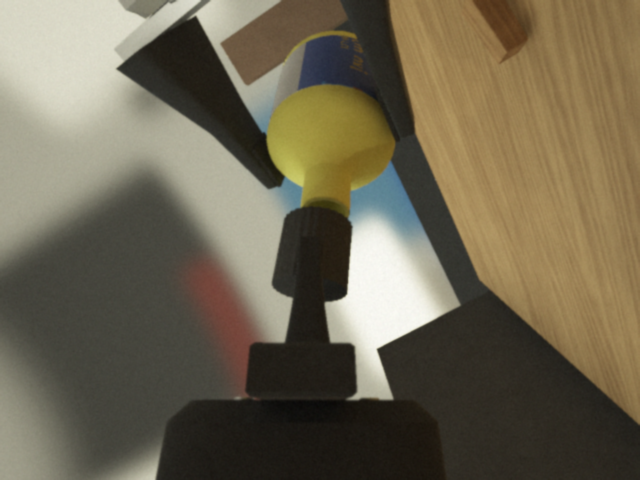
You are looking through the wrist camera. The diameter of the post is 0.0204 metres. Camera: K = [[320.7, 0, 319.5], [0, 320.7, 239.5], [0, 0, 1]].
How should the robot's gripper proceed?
Tilt the held piece's tail end 2° to the right and 3° toward the viewer, pivoting on its leading end. Shift the held piece 0.0022 m to the right and 0.0037 m away from the viewer. Then slide it straight on.
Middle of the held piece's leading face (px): (318, 226)
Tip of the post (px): (324, 213)
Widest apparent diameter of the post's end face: 48 px
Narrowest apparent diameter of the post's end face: 28 px
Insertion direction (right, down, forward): [0.07, -0.85, 0.52]
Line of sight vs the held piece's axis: 59°
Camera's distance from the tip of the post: 13.1 cm
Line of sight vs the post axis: 54°
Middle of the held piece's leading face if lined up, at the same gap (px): (323, 231)
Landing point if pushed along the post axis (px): (319, 207)
